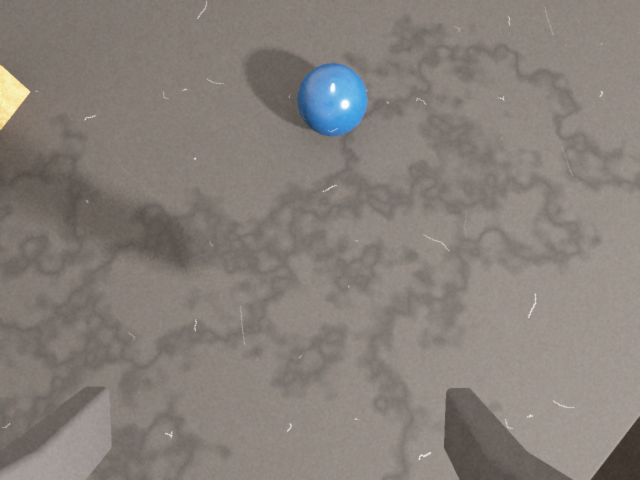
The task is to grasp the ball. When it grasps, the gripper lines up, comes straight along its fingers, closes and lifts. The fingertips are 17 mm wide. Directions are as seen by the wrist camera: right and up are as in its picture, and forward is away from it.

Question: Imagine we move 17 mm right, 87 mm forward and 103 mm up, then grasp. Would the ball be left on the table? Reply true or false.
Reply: false

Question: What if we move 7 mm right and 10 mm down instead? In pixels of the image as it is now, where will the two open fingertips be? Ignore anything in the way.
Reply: (139, 459) and (473, 460)

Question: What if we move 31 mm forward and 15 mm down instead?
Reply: (154, 427) and (418, 428)

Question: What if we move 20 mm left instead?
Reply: (31, 418) and (366, 420)

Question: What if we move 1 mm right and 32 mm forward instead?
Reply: (159, 379) and (422, 380)

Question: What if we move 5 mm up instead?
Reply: (110, 399) and (444, 400)
